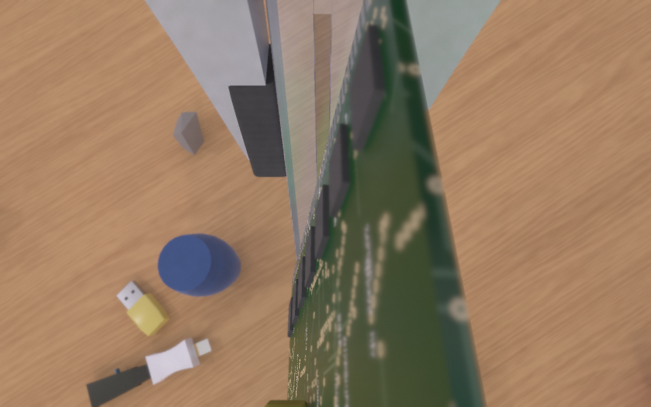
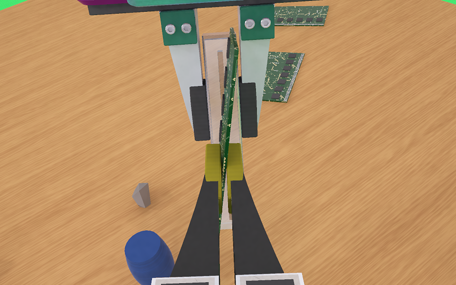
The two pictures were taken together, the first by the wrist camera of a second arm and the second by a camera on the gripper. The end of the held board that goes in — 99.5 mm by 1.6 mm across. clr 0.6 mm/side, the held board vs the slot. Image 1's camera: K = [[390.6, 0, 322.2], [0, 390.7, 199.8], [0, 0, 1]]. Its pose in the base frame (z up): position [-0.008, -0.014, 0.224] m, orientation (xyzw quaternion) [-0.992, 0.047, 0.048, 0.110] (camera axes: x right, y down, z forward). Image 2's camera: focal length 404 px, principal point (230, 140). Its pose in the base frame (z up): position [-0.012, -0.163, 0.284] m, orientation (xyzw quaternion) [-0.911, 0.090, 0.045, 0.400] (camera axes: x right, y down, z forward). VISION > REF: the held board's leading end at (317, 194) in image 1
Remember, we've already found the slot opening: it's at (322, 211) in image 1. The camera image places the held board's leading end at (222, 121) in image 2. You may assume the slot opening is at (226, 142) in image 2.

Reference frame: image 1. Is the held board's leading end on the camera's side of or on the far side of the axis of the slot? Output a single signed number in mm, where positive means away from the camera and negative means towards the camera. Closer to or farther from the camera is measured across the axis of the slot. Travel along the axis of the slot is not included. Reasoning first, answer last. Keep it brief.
Image 1: leading end at (317, 194), slot at (322, 211)
Image 2: leading end at (222, 121), slot at (226, 142)
Let g be the gap along the axis, d the offset away from image 1's camera, and s the offset to the right in image 1
s ≈ -1.2 mm
In image 1 it looks -3.6 mm out along the axis: 0.83 g + 0.56 d = -3.6
In image 2 it looks -11.2 mm out along the axis: 0.34 g + 0.94 d - 0.02 s = -11.2
Solving: g = 4.9 mm, d = -13.7 mm
So: -13.7
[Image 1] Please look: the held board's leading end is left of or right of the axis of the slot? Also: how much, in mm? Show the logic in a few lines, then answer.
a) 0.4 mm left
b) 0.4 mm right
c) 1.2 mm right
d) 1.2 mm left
Leading end at (317, 194), slot at (322, 211)
Gap along the axis ≈ 4.9 mm
Pushed straight in, it lands at (317, 176)
Its miss has a component of 5.1 px left
Scale that way ≈ 4.31 px/mm
Offset = 5.1 / 4.31 = 1.2 mm
So: d
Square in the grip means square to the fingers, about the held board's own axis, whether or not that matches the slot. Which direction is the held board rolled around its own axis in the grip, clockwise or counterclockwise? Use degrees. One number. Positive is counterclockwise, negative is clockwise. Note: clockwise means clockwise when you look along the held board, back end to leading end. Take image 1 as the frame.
-7
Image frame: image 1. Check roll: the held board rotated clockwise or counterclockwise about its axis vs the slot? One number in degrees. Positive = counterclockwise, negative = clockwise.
-9
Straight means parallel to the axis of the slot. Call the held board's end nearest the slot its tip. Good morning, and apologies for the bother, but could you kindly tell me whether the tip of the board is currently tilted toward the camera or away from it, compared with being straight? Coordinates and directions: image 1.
Toward
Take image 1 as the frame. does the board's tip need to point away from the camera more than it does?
yes
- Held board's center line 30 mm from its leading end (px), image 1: (316, 342)
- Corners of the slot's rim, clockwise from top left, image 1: (313, 24), (332, 24), (326, 289), (318, 289)
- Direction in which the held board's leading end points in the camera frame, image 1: [0.00, -0.85, 0.53]
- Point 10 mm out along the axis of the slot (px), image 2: (226, 148)
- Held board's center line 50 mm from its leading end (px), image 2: (224, 162)
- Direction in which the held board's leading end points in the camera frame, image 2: [-0.03, -0.40, 0.92]
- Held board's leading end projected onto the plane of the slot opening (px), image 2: (222, 118)
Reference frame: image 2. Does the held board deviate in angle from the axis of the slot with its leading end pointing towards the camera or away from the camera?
Towards
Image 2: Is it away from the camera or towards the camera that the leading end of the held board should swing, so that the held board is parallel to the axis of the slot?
Away
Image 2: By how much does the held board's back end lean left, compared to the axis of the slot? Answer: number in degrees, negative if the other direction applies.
0
